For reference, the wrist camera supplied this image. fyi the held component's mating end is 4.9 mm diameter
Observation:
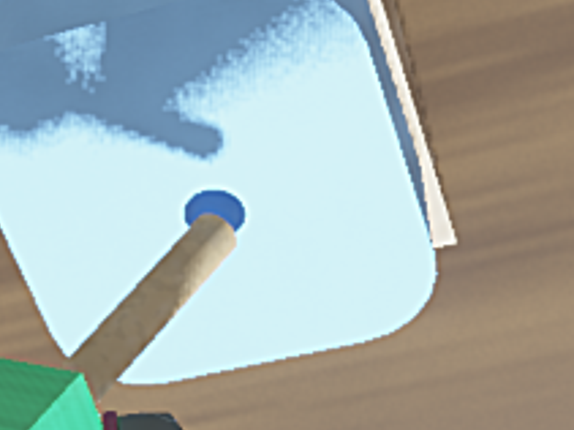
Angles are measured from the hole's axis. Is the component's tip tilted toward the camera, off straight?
Yes.

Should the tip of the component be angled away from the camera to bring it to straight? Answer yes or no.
yes

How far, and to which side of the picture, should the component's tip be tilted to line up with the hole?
29° to the left

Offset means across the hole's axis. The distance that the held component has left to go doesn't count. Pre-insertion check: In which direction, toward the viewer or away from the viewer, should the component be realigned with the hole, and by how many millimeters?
Away from the viewer, 6.0 mm

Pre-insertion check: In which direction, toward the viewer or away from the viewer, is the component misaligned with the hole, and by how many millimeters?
Toward the viewer, 6.0 mm

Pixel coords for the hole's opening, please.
[214, 214]

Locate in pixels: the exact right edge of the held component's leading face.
[238, 240]

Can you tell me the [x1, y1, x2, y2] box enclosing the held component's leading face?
[197, 211, 238, 251]

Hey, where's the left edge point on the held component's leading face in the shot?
[197, 222]

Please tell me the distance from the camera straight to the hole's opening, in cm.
18.5 cm

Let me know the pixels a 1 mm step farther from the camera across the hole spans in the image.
7.4

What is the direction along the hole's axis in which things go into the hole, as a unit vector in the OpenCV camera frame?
[0.11, -0.53, 0.84]

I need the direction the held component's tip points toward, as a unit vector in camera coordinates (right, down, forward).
[0.59, -0.51, 0.63]

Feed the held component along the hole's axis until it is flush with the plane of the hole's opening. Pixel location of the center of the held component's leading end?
[220, 169]

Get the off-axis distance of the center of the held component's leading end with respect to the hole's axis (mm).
6.0 mm
